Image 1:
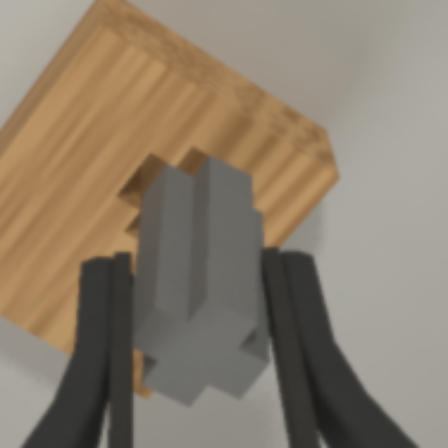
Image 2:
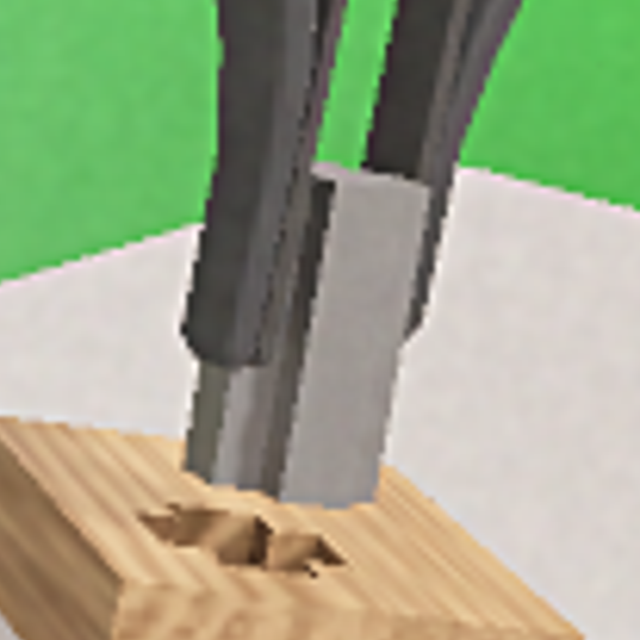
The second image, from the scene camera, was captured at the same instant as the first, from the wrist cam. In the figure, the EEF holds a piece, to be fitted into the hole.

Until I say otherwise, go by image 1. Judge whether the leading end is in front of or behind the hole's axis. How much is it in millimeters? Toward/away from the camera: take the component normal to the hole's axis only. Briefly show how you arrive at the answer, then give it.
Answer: Image 1: leading end at (202, 204), hole at (182, 204)
Image 2: leading end at (277, 486), hole at (240, 539)
Let g be the gap along the axis, d the offset away from image 1's camera, and s the offset to the right in image 1
s ≈ 2.9 mm
In image 1 it looks 0.1 mm out along the axis: 0.54 g + 0.84 d - 0.01 s = 0.1
In image 2 it looks 5.2 mm out along the axis: 0.97 g + 0.13 d - 0.23 s = 5.2
Solving: g = 6.6 mm, d = -4.1 mm
=> 4.1 mm in front

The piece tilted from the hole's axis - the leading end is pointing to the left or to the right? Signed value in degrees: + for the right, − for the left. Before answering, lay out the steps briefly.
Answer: Leading end at (202, 204)
20 mm back along its center line: (199, 305)
If it were straight, that would be at (208, 295)
The difference has a component of 9.6 px to the left
At about 8.22 px/mm, that's 9.6 / 8.22 = 1.2 mm
Its rear end leans asin(1.2 / 20) = 3° that way, so its leading end points to the right
=> 3

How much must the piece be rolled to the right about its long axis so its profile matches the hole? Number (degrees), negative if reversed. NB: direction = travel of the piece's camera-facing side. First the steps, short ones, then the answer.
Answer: Across its leading end, its midline runs from (154, 180) to (250, 229)
Matched to the hole, that would run from (157, 176) to (247, 232)
So it's rolled about 5° to the left
=> 5

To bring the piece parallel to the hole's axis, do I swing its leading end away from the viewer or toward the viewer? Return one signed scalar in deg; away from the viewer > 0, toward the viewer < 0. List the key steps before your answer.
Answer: Leading end at (202, 204)
20 mm back along its center line: (199, 305)
If it were straight, that would be at (208, 295)
The difference has a component of 10.1 px away from the viewer
At about 6.87 px/mm, that's 10.1 / 6.87 = 1.5 mm
Its rear end leans asin(1.5 / 20) = 4° that way, so its leading end points toward the viewer
=> 4

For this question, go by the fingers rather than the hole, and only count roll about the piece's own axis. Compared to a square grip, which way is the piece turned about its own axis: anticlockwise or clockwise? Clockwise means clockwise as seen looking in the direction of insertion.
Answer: clockwise

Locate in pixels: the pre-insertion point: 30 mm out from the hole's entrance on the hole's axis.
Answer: (187, 342)

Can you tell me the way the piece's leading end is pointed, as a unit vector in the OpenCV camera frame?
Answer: [0.08, -0.42, 0.90]

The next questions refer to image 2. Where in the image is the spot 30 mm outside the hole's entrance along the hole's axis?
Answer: (309, 216)

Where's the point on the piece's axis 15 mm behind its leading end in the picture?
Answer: (306, 319)

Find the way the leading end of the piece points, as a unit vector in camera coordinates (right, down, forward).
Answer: [-0.14, 0.98, 0.12]

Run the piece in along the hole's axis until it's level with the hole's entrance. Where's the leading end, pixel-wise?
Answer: (261, 558)

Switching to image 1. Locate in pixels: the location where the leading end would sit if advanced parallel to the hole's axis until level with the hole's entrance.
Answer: (200, 179)

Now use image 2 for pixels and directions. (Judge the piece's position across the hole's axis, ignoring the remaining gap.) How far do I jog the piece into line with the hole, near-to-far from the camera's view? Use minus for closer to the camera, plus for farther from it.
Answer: +4.5 mm

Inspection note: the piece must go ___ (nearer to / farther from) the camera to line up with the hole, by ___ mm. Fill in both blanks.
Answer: Farther from, 4.5 mm
